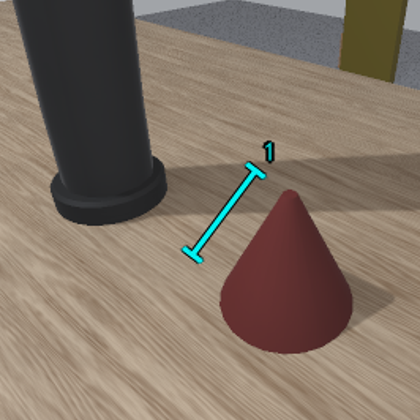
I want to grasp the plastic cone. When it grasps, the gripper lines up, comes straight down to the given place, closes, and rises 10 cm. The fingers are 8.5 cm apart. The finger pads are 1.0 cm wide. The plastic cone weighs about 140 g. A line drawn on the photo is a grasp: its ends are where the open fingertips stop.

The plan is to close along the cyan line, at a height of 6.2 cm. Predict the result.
The fingers miss it, and close on air.
